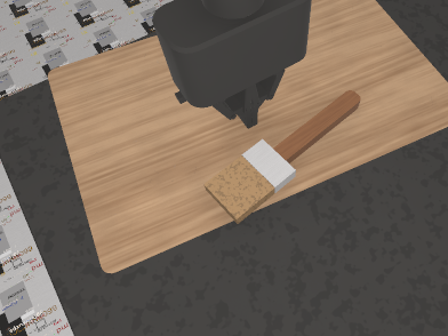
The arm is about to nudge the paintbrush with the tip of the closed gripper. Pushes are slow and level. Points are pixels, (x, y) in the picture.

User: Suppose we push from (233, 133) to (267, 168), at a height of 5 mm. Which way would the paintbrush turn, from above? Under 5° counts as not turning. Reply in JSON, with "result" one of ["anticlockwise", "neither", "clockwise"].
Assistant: {"result": "anticlockwise"}
